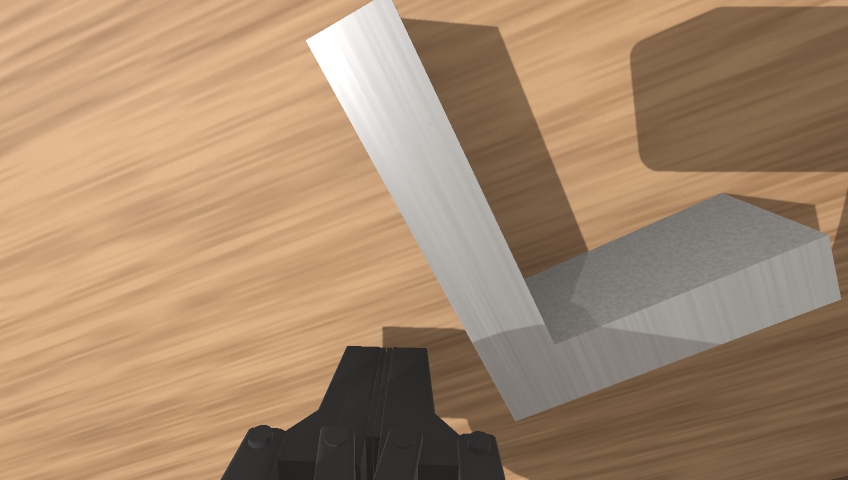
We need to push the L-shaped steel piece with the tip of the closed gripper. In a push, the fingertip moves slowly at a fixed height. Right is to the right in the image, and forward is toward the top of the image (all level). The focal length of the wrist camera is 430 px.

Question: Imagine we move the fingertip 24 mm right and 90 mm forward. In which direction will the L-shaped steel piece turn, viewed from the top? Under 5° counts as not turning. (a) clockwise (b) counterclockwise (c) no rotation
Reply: a

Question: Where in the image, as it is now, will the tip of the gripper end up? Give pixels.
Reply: [487, 30]

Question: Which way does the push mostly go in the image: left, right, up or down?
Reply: up

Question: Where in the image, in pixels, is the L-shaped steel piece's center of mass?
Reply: [536, 246]
